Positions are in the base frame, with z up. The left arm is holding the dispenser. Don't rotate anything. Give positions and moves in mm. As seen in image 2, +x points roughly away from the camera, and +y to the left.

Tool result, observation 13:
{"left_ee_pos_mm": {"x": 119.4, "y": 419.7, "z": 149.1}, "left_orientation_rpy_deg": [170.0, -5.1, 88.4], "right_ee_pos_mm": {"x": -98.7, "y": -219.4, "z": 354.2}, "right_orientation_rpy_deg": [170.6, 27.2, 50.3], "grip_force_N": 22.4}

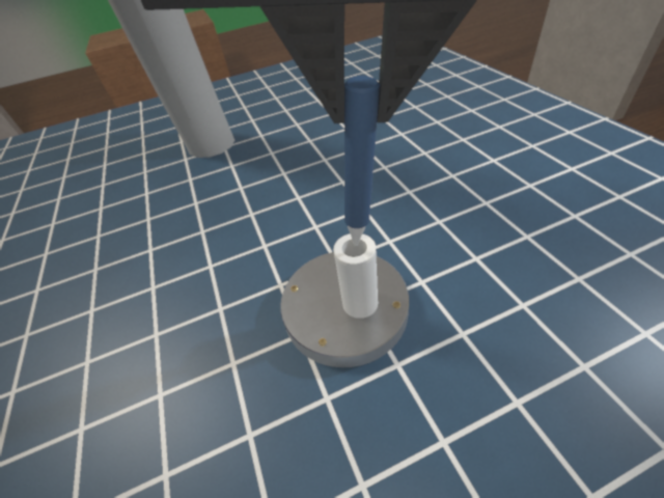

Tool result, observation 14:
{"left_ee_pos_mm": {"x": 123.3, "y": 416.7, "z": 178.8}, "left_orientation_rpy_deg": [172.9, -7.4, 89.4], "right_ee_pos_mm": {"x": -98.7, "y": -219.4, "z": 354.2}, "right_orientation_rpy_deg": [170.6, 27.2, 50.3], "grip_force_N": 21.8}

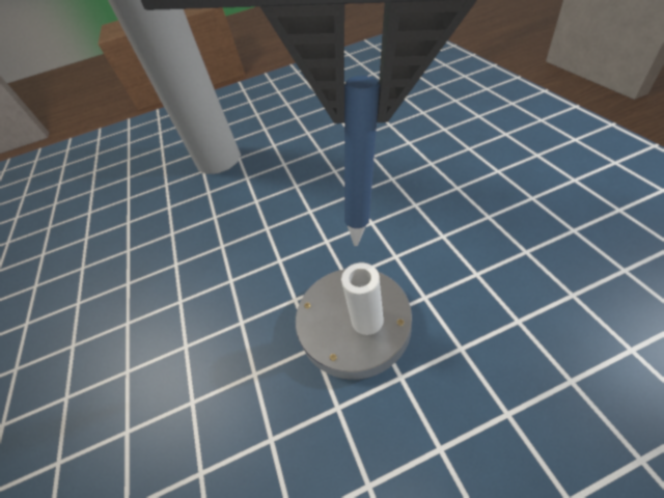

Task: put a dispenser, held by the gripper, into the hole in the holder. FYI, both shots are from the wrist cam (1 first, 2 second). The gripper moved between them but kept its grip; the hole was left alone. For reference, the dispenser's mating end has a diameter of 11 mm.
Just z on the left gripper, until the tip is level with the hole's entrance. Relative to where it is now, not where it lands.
{"x": 0.0, "y": 0.0, "z": -35.1}
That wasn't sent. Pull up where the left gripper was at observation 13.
{"x": 119.4, "y": 419.7, "z": 149.1}
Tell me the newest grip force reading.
21.8 N
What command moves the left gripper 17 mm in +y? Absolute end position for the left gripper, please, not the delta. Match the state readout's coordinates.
{"x": 123.3, "y": 433.7, "z": 178.8}
